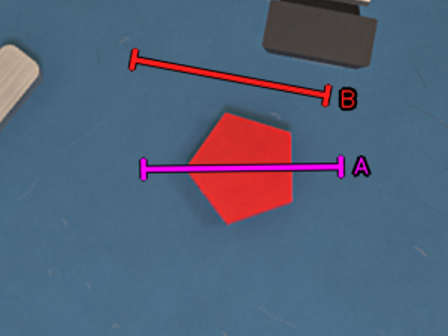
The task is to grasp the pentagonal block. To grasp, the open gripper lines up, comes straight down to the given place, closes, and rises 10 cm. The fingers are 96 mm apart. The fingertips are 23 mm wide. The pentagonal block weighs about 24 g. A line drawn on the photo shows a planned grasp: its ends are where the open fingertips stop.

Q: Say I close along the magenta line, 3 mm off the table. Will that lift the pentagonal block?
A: Yes
